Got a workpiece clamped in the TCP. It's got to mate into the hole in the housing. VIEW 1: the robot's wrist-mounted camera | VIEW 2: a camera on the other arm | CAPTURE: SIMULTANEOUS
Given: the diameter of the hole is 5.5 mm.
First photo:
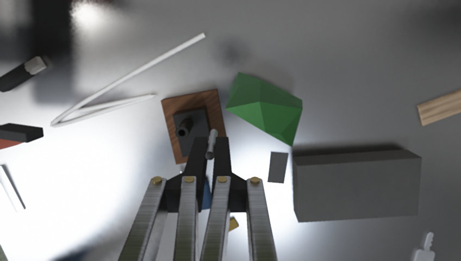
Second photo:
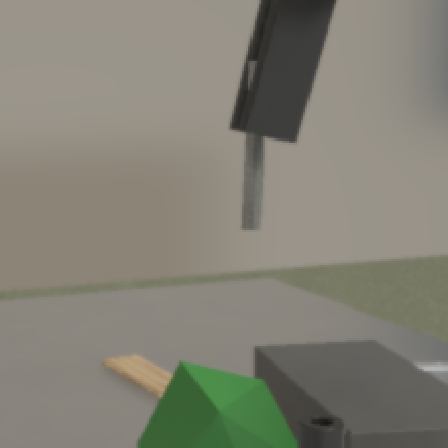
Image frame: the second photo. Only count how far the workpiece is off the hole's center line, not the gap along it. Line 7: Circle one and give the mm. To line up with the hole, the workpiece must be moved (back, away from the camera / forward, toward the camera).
Forward, toward the camera, 25.0 mm

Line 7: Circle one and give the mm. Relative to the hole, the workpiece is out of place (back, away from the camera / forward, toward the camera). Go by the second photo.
Back, away from the camera, 25.0 mm

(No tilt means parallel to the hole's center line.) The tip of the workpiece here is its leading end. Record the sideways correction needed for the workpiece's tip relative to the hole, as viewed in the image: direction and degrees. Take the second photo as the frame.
Right, 2.2°

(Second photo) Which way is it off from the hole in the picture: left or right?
Left

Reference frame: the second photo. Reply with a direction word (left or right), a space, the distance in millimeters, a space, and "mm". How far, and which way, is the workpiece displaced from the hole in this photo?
left 18.5 mm
